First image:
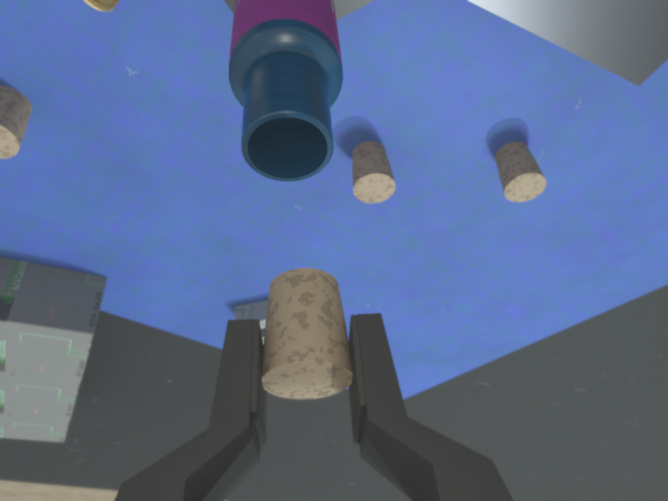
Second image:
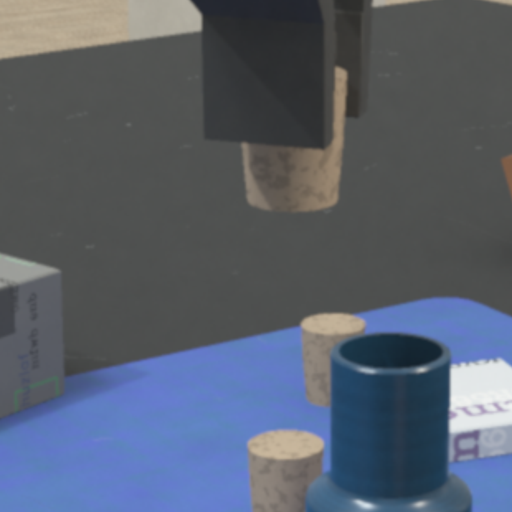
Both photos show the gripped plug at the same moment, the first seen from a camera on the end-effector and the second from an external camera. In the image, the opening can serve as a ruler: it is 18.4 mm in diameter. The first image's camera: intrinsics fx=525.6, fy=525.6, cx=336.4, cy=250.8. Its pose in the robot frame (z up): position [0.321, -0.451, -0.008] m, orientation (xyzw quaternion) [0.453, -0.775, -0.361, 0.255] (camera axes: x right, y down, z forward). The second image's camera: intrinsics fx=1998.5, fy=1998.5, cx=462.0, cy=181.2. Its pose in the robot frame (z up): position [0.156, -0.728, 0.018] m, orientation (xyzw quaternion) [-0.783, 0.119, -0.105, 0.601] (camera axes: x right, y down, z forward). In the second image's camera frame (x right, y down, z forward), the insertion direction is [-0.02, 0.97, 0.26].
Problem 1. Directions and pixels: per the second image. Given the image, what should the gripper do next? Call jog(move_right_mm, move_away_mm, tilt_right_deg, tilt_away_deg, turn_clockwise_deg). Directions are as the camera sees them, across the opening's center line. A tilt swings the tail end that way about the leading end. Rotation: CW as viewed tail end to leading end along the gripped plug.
jog(17.3, -1.7, 0, 0, 0)
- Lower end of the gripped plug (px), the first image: (304, 288)
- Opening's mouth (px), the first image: (287, 149)
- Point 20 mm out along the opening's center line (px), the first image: (288, 214)
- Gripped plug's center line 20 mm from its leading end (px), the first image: (307, 370)
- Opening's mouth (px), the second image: (391, 350)
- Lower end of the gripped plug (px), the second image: (292, 199)
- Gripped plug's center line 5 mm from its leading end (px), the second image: (292, 171)
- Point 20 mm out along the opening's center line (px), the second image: (392, 241)
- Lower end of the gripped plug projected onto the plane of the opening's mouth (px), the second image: (292, 347)
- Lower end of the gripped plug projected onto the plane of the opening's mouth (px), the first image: (300, 200)
